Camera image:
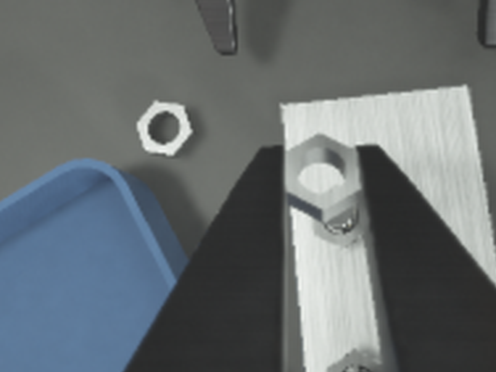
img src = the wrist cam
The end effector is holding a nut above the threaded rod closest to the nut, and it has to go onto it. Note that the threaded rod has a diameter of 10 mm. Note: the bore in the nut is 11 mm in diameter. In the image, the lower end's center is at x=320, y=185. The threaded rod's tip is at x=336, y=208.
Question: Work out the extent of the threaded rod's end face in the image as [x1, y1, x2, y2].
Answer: [318, 190, 354, 227]
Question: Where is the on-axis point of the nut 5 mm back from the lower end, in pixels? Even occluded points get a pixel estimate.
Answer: x=321, y=176
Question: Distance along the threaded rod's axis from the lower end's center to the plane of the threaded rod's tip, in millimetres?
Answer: Hard to tell from nearly end-on: probably 15 to 36 mm. A look from the side would help.
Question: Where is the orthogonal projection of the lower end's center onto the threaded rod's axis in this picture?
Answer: x=331, y=196
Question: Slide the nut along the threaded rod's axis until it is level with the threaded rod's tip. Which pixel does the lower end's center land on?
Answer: x=327, y=198
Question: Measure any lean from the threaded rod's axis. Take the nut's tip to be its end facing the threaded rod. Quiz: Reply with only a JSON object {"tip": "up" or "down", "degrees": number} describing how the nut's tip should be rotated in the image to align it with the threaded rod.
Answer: {"tip": "up", "degrees": 15}
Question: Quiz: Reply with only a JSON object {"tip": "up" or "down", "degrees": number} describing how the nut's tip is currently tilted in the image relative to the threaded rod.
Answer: {"tip": "down", "degrees": 15}
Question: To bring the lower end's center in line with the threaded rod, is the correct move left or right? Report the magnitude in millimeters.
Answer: 2.3 mm right
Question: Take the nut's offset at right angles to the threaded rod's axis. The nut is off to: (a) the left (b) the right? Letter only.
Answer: a
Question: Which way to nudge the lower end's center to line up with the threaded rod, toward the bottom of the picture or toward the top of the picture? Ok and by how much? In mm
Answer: 2.7 mm down
